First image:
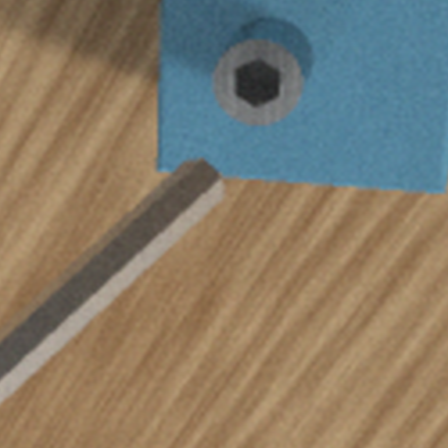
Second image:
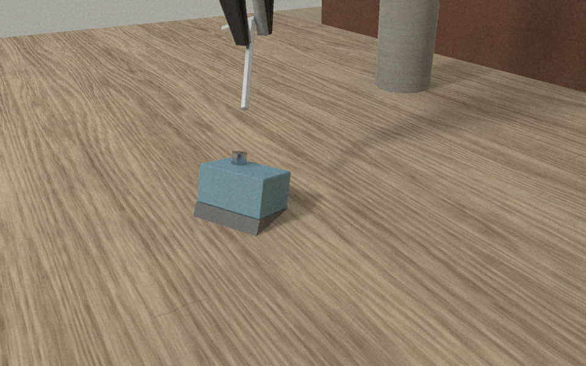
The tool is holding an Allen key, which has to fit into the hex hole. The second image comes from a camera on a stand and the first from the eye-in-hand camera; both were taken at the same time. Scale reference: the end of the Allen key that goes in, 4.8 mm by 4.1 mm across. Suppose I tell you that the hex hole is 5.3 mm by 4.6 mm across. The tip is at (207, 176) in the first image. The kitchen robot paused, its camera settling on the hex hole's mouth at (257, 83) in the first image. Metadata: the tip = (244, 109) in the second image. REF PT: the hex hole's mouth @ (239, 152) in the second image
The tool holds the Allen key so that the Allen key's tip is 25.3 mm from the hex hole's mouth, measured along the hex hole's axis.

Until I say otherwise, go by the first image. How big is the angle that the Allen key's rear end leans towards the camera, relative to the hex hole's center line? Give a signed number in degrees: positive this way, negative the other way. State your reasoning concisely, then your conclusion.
Tip at (207, 176)
20 mm back along its center line: (55, 314)
If it were straight, that would be at (157, 275)
The difference has a component of 101.0 px farther from the camera
At about 10.63 px/mm, that's 101.0 / 10.63 = 9.5 mm
Its rear end leans asin(9.5 / 20) = 28° that way, so its tip points closer to the camera
=> -28

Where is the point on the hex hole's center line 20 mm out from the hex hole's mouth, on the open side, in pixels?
(218, 160)

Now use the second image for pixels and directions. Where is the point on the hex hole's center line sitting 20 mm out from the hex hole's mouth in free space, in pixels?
(242, 118)

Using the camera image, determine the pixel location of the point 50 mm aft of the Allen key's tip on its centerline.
(250, 34)

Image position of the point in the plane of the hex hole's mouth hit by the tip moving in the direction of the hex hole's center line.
(240, 152)

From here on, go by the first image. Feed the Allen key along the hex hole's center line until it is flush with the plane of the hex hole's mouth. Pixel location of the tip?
(257, 76)

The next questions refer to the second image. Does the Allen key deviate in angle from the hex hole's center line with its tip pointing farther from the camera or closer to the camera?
closer

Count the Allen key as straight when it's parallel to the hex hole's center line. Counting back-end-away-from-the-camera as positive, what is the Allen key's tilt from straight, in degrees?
34 degrees
